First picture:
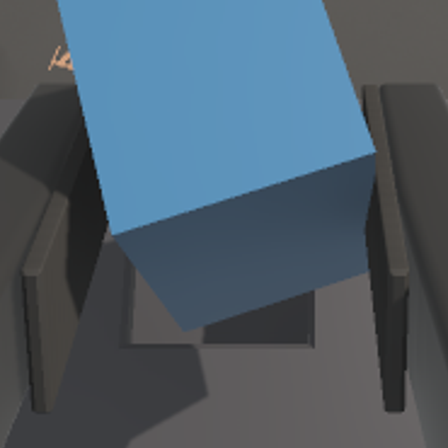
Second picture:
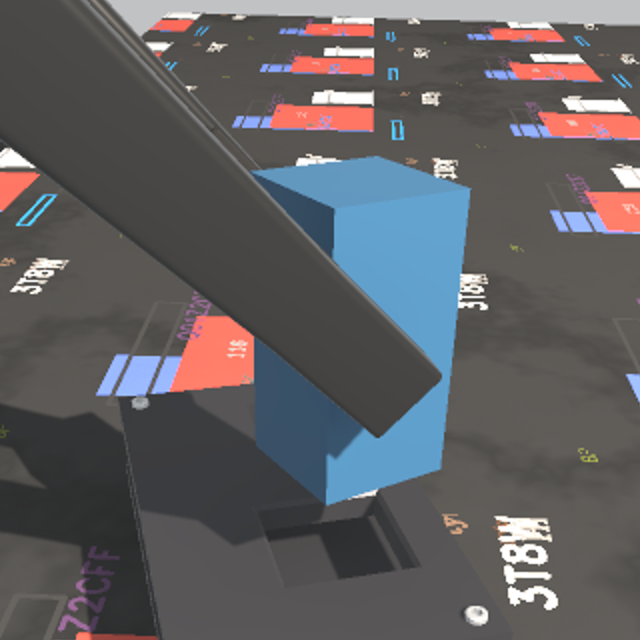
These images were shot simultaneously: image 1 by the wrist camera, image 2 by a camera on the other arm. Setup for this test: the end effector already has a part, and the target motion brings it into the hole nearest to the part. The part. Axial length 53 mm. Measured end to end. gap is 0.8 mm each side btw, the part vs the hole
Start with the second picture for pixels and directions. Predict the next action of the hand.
Swing the part's rear end 3° to the near side, pivoting on its lower end. Turn it 17° clockwise, as seen from its rear end. Move the part 2.1 mm left and 5.4 mm to the far side. Then guide it straight in.
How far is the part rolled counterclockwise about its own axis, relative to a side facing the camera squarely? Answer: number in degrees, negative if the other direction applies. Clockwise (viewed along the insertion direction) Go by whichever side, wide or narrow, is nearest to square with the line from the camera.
35
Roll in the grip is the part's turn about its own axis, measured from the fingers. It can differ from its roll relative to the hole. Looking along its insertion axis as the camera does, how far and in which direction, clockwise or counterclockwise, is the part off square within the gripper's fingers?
It's 17° counterclockwise off square in the fingers.
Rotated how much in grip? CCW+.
+17°
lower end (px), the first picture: (250, 210)
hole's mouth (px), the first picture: (219, 250)
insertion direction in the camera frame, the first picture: [0.00, 0.46, 0.89]
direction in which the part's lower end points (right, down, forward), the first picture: [0.04, 0.47, 0.88]
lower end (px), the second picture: (346, 457)
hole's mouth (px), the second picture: (333, 535)
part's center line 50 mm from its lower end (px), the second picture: (357, 198)
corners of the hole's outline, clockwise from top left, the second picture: (257, 507), (375, 491), (416, 564), (285, 584)
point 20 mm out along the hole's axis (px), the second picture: (336, 457)
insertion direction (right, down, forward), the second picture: [-0.02, 0.80, 0.60]
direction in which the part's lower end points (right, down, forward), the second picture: [-0.02, 0.83, 0.56]
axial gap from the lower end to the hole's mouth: 23.5 mm
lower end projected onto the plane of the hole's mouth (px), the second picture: (342, 550)
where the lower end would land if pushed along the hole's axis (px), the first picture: (255, 247)
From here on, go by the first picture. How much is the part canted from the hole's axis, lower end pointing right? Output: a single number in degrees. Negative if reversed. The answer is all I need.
3
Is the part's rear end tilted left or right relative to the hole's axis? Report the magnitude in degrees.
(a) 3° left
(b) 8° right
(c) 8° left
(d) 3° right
a
